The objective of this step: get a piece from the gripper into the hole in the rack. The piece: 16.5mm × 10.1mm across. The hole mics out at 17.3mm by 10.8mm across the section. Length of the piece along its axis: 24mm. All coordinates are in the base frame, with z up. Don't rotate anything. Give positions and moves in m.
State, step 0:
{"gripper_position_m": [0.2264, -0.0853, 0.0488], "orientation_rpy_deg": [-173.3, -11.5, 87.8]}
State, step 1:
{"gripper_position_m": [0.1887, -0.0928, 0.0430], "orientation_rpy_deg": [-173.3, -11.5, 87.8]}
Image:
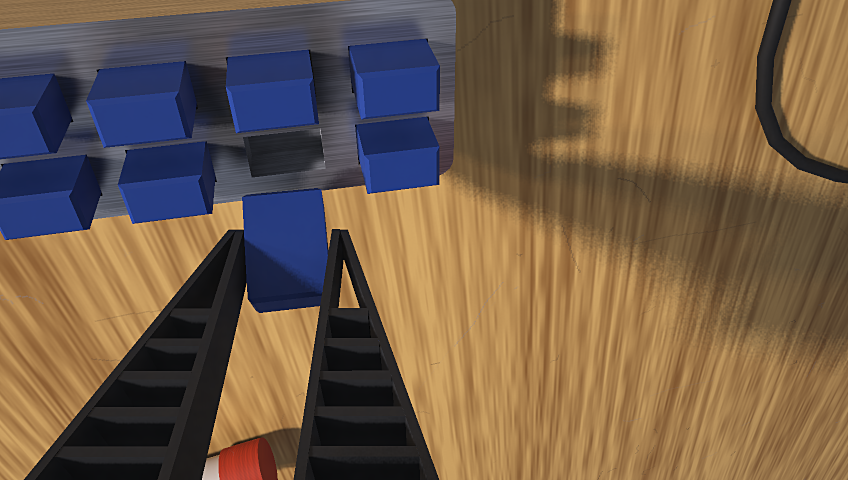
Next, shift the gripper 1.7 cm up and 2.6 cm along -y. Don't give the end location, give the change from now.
[0.0000, -0.0260, 0.0170]
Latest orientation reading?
[-173.3, -11.5, 87.8]
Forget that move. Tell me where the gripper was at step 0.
[0.2264, -0.0853, 0.0488]
